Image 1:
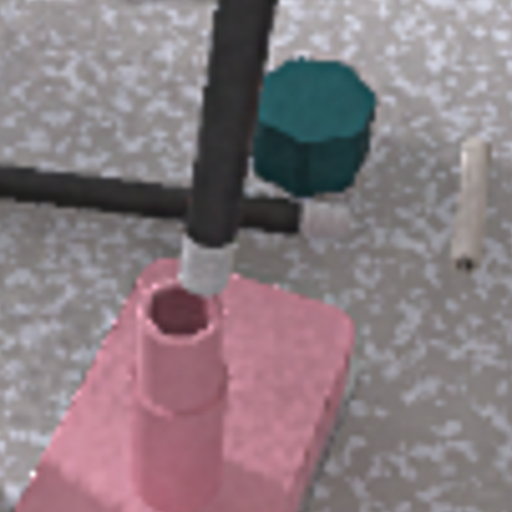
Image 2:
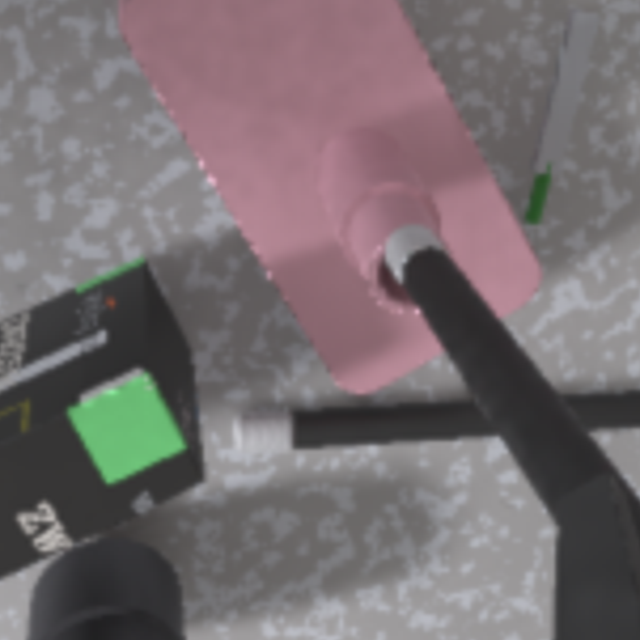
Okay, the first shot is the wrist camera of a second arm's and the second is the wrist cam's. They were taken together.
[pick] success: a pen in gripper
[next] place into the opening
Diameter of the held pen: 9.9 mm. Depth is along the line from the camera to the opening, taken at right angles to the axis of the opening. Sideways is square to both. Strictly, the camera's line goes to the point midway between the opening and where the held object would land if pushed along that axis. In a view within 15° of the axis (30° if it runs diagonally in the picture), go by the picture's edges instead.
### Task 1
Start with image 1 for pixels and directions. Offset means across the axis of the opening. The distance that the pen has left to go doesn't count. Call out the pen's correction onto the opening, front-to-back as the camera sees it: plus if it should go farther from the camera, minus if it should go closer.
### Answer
-5.1 mm

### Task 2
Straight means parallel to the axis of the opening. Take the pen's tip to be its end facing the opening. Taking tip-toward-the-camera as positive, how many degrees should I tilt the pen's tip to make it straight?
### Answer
-1.8 degrees

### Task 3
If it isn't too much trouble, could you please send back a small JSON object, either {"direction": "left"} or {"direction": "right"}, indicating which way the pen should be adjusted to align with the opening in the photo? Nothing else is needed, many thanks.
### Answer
{"direction": "left"}

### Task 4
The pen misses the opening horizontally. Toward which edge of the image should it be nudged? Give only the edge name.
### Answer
left

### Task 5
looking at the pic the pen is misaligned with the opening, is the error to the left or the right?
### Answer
to the right

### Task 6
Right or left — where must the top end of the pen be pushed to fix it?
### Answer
It must be pushed to the left.
